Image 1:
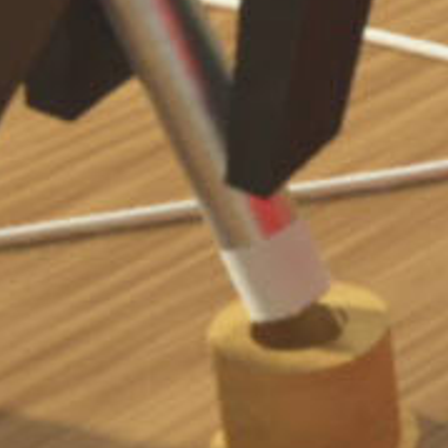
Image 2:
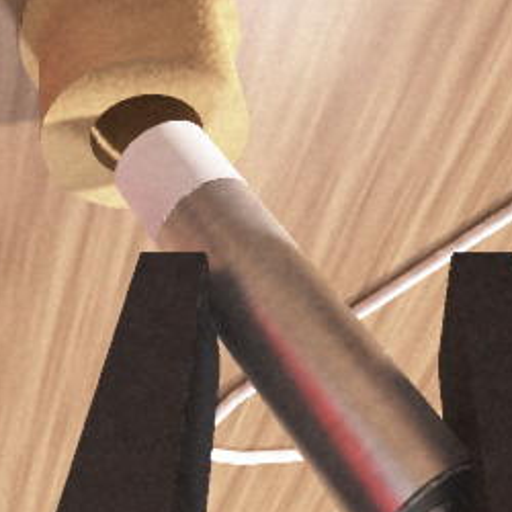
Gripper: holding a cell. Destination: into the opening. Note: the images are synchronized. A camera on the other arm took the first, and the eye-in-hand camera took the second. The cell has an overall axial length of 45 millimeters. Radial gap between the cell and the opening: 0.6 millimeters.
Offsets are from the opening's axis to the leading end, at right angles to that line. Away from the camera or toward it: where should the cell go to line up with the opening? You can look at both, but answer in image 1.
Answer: Toward it

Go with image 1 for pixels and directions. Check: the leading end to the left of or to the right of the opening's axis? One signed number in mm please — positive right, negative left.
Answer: -0.2

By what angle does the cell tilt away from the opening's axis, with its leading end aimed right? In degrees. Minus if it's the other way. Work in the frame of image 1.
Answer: 16.4

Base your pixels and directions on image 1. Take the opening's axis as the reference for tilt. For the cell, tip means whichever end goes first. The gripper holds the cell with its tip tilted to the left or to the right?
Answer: The tip is tilted to the right.

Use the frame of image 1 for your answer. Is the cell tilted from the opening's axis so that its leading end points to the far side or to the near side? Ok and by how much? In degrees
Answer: near side, 12.3 deg
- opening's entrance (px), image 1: (298, 326)
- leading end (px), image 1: (293, 301)
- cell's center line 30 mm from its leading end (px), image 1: (187, 77)
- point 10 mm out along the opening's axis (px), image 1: (288, 253)
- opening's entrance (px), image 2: (147, 136)
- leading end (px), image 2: (159, 159)
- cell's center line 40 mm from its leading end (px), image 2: (397, 472)
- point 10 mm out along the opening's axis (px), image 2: (158, 206)
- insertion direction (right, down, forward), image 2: [-0.25, -0.62, 0.75]
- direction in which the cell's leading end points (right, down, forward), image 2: [-0.57, -0.54, 0.62]
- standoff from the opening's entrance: 2.7 mm
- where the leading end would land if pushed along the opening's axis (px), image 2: (157, 142)
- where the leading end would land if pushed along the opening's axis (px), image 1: (296, 321)
